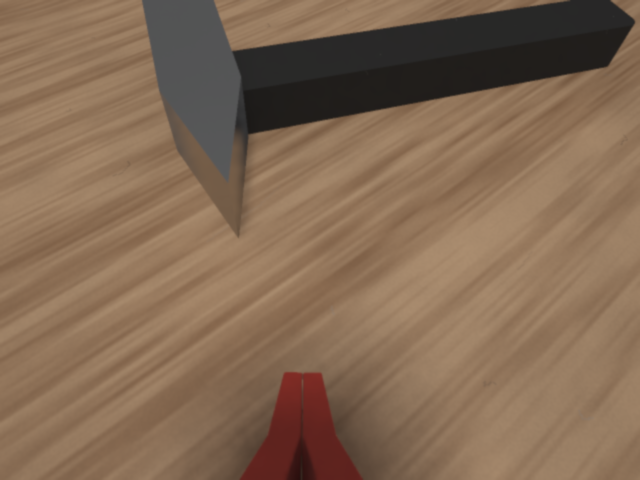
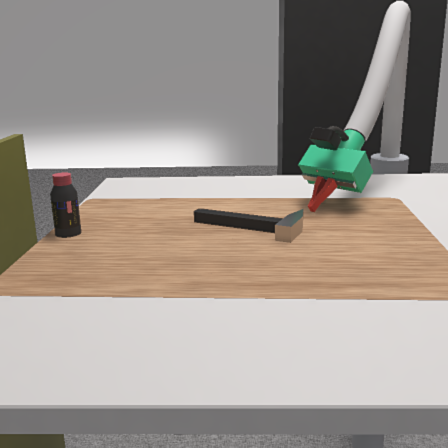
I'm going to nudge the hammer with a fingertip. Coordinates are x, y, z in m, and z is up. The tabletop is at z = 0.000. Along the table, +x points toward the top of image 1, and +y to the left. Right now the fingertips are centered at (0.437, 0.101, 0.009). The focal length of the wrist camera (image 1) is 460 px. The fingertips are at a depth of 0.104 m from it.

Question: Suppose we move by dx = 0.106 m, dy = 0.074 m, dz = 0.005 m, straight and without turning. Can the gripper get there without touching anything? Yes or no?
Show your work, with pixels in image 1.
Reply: Path of the gripper's tip: (302, 404) to (94, 81)
Height above the table: 0.009 m to 0.014 m
Nothing is in the way.
Answer: Yes
